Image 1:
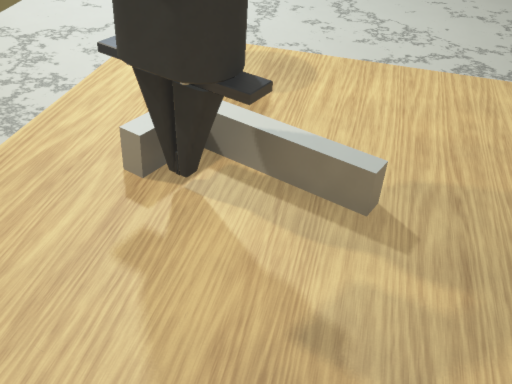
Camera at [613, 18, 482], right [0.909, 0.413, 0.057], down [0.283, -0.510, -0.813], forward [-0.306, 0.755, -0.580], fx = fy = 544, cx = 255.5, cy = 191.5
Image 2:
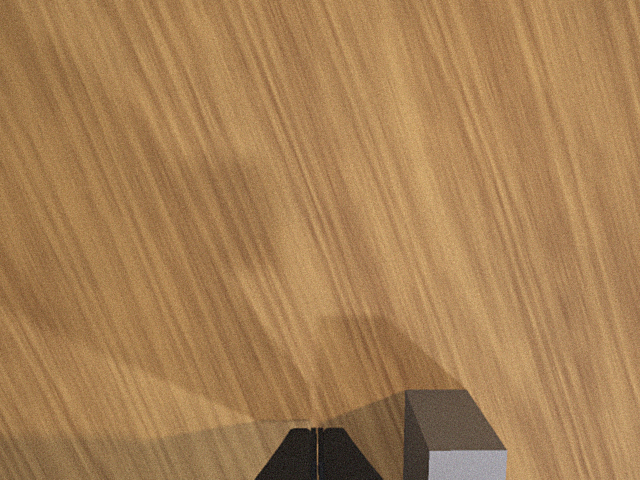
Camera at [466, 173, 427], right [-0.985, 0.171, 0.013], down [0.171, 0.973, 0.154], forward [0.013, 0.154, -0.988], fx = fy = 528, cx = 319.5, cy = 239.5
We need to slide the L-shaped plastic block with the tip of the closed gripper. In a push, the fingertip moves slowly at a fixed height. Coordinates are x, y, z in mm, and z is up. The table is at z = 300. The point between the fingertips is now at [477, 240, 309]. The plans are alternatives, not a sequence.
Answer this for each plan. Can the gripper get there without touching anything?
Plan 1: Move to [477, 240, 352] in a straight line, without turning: Yes
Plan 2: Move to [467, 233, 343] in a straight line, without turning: Yes
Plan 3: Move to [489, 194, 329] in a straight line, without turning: Yes
